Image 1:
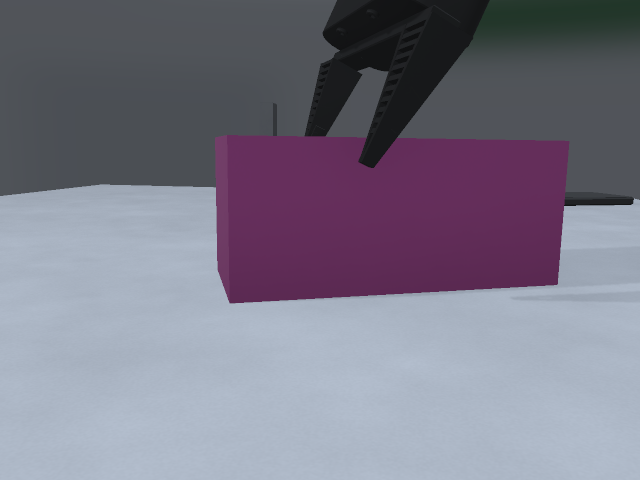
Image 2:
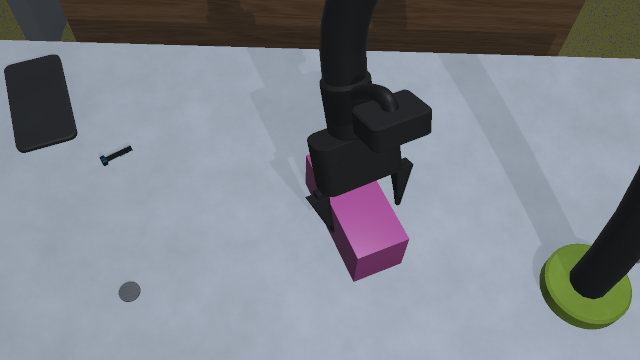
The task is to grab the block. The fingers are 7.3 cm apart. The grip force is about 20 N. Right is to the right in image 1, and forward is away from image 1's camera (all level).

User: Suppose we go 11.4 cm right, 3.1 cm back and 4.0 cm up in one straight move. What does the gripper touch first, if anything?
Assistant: The block
